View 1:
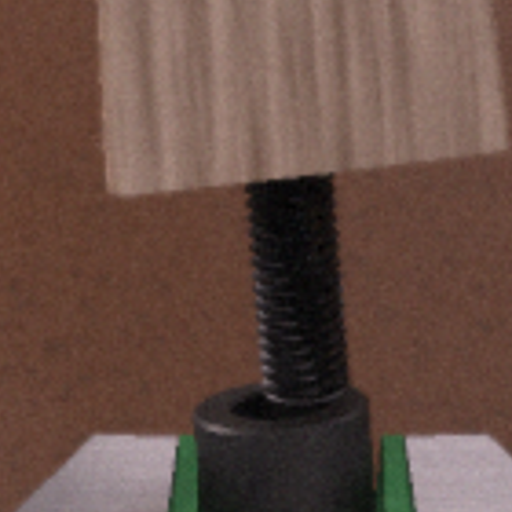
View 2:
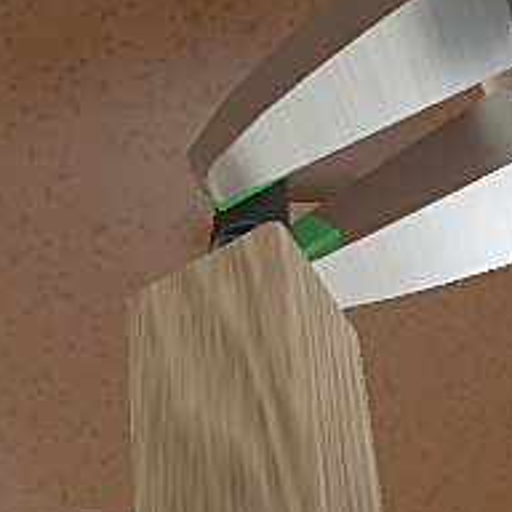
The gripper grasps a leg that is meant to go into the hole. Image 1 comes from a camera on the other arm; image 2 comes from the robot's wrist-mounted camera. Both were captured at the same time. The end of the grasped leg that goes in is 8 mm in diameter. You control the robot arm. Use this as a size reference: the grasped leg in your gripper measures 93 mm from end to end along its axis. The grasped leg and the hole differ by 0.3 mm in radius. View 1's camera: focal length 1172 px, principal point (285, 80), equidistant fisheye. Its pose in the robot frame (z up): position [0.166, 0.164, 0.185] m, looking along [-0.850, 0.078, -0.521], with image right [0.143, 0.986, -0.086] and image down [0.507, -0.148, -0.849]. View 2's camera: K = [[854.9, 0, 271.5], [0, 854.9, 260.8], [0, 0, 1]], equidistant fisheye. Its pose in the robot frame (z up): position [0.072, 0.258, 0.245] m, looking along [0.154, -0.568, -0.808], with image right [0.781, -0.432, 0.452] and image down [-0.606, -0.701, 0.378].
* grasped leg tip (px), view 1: (306, 390)
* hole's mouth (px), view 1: (280, 403)
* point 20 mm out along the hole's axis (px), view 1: (260, 178)
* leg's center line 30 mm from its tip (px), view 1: (278, 54)
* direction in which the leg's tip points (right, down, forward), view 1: [0.08, 0.99, 0.14]
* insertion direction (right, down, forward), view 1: [0.08, 1.00, 0.03]
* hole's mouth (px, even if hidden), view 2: (248, 256)
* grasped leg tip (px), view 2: (237, 250)
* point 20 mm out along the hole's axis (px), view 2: (244, 321)
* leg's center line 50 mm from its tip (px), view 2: (255, 434)
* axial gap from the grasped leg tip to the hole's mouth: 0.5 mm
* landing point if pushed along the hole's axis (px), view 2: (238, 248)
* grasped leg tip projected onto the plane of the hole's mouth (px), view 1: (307, 396)

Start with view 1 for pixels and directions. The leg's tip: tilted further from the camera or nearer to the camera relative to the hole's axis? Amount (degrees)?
further, 6°

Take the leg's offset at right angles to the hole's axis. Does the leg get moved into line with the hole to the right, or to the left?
left

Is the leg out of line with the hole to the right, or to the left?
right

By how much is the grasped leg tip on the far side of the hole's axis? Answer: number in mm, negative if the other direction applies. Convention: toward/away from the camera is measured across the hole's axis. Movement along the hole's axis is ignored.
1.2

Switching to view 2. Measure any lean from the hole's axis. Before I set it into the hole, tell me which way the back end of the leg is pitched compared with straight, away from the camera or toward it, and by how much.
Toward the camera by 3°

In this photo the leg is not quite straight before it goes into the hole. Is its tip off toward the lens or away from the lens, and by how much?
Away from the lens, 3°
